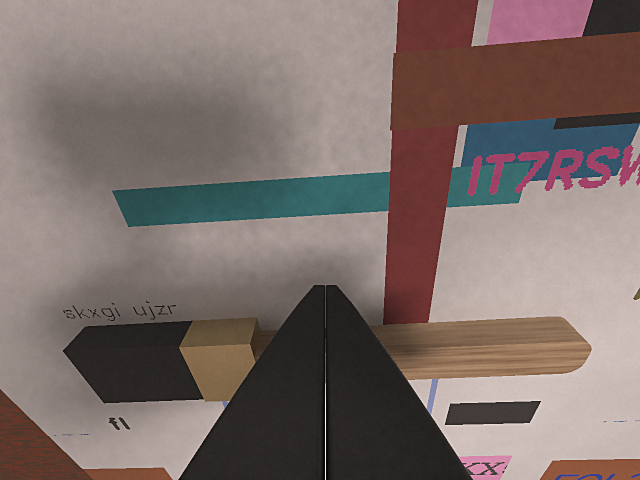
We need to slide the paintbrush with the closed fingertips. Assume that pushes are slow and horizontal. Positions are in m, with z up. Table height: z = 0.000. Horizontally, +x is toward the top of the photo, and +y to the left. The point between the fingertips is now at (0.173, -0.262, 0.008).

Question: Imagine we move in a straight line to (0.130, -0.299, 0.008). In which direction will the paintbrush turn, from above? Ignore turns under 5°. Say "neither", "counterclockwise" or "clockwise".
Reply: clockwise
